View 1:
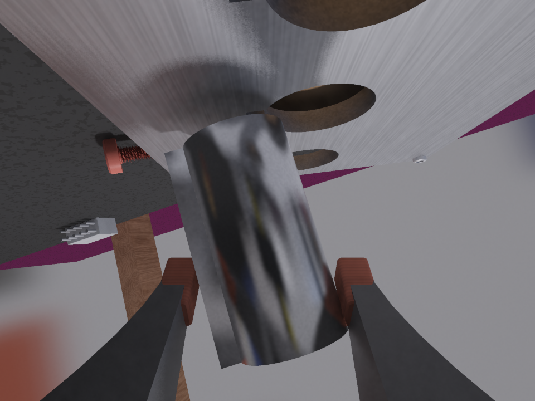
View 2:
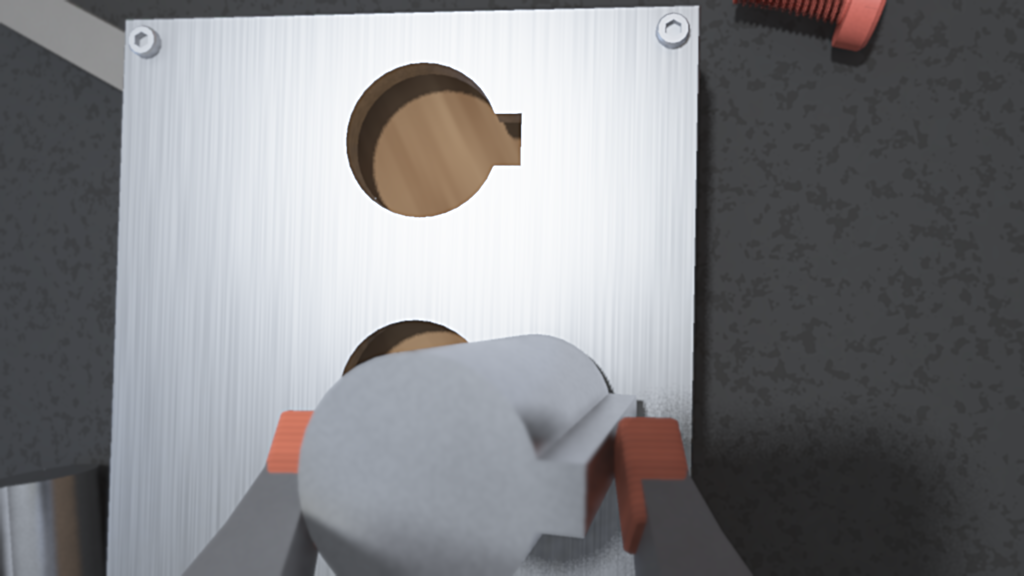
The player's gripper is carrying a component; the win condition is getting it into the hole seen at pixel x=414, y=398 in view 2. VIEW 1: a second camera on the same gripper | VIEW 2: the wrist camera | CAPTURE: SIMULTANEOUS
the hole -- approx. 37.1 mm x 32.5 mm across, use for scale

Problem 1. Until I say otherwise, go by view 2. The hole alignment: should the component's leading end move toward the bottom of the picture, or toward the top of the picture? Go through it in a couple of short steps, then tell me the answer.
Tip at [535, 408], hole at [414, 398]
Gap along the axis ≈ 5.0 mm
Pushed straight in, it lands at [537, 404]
Its miss has a component of 4.3 px toward the bottom of the picture
Scale that way ≈ 4.94 px/mm
Offset = 4.3 / 4.94 = 0.9 mm
Final answer: up

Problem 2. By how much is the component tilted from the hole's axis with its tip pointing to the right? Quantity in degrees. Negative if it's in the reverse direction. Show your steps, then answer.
Tip at [535, 408]
50 mm back along its center line: [438, 467]
If it were straight, that would be at [505, 474]
The difference has a component of 67.1 px to the left
At about 8.19 px/mm, that's 67.1 / 8.19 = 8.2 mm
Its back end leans asin(8.2 / 50) = 9° that way, so its tip points to the right
Final answer: 9

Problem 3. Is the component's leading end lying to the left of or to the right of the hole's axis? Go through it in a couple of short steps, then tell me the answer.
Tip at [535, 408], hole at [414, 398]
Gap along the axis ≈ 5.0 mm
Pushed straight in, it lands at [537, 404]
Its miss has a component of 123.0 px to the right
Scale that way ≈ 4.87 px/mm
Offset = 123.0 / 4.87 = 25.3 mm
Final answer: right

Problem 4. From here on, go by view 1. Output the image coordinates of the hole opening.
[318, 111]

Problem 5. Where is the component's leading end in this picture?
[233, 138]

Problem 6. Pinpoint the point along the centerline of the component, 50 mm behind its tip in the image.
[285, 312]

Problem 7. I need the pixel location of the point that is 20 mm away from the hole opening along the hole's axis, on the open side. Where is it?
[329, 178]

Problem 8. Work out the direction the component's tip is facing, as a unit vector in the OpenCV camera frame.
[-0.29, -0.95, 0.15]

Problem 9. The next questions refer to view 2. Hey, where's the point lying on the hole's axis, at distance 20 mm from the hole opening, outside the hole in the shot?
[385, 414]

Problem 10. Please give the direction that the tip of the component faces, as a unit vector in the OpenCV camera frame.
[0.27, 0.03, 0.96]

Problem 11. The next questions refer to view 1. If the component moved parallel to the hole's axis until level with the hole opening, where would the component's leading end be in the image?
[231, 121]

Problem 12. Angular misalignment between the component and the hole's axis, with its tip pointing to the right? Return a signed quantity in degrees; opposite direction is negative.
-9

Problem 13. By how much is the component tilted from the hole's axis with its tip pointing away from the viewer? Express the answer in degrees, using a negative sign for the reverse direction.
-1
